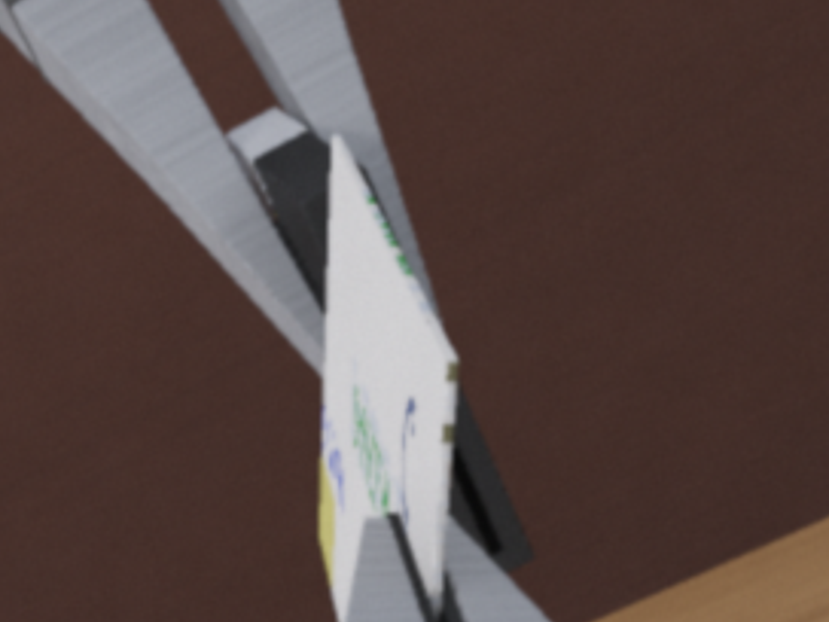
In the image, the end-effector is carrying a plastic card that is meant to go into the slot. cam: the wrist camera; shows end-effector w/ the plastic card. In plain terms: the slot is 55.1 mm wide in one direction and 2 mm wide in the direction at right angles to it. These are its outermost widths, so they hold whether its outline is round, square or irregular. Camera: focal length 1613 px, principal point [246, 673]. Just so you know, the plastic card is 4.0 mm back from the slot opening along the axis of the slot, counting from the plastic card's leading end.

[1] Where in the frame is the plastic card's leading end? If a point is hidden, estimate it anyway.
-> [329, 347]
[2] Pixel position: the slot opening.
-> [425, 392]
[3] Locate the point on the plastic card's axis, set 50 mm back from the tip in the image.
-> [377, 498]
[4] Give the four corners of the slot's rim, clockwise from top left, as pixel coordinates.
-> [337, 217], [351, 209], [503, 548], [490, 555]
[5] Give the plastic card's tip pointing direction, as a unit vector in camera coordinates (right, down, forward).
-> [-0.06, -0.49, 0.87]
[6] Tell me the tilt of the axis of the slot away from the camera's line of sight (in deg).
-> 23 deg
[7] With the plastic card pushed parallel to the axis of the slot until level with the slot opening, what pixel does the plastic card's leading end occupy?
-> [322, 339]
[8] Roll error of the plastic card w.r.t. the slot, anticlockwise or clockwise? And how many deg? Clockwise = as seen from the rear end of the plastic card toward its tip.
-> clockwise, 26 deg
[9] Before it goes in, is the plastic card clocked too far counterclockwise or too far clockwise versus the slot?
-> clockwise
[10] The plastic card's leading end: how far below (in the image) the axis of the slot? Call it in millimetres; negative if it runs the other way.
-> -8.0
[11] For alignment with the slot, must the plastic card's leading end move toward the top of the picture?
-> no
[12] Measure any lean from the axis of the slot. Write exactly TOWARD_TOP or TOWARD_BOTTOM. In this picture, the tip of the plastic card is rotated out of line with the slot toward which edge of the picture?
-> TOWARD_TOP
